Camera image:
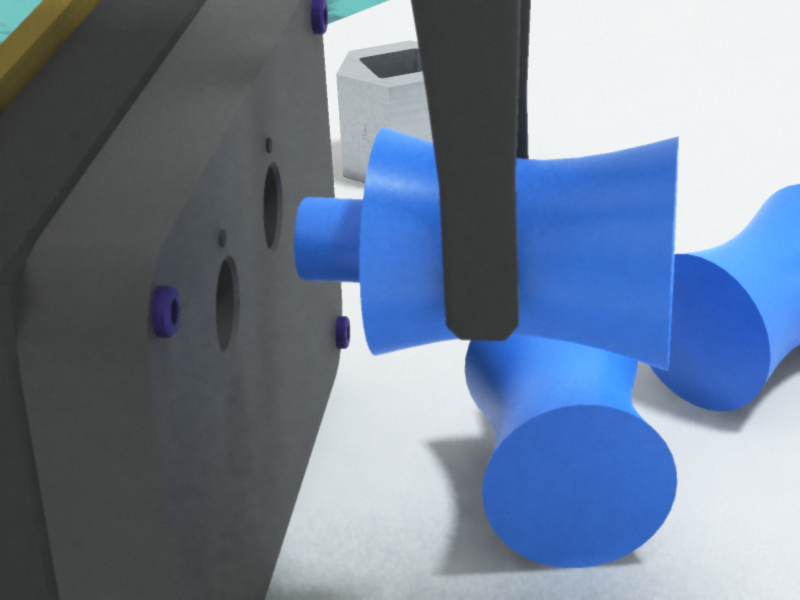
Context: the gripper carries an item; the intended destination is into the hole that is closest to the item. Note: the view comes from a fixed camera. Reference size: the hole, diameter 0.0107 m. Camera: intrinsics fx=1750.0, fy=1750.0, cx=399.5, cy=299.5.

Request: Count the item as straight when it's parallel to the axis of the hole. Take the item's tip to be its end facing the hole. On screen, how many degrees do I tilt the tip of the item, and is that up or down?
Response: 2°, down

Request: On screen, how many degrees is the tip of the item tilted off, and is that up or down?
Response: 2°, up

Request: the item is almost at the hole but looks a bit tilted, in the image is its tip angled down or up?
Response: its tip is angled up.

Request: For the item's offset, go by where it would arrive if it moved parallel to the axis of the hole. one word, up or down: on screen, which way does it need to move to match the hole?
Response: down

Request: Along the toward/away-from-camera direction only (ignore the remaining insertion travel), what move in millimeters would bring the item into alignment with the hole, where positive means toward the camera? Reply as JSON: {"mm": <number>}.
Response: {"mm": -5}

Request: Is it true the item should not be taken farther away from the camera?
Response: No

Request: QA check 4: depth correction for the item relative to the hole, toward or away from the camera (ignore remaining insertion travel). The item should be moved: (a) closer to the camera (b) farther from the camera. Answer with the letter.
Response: b
